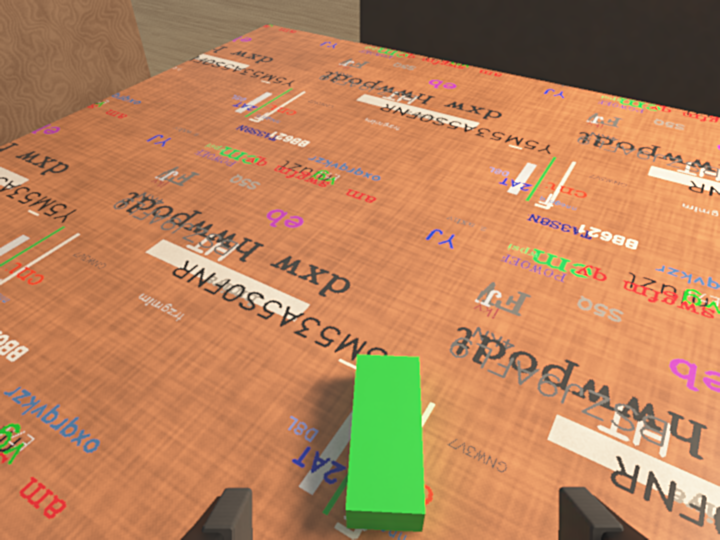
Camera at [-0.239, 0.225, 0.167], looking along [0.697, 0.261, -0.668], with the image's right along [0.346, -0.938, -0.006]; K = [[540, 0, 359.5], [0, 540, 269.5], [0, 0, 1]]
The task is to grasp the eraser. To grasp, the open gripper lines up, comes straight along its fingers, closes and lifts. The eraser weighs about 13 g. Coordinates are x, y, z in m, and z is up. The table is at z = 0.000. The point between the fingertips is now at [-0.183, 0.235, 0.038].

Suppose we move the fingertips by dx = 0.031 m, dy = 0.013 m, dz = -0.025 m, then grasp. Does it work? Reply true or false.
true
